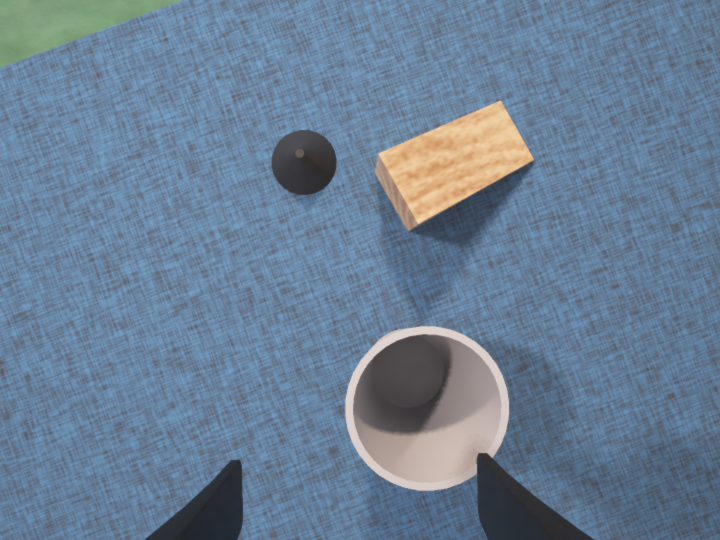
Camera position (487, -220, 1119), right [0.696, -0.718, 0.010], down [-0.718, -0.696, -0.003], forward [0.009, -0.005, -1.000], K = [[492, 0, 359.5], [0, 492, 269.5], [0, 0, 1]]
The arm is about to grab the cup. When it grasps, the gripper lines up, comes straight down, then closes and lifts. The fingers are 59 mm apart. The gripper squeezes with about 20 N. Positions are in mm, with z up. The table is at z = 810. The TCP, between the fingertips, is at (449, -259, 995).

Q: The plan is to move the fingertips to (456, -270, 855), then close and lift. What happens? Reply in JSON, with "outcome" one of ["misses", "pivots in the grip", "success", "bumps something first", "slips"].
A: {"outcome": "success"}

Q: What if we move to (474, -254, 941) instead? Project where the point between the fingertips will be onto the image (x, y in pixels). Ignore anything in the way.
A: (396, 363)

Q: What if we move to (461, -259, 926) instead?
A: (378, 388)

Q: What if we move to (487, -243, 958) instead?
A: (405, 320)

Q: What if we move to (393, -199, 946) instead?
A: (124, 422)
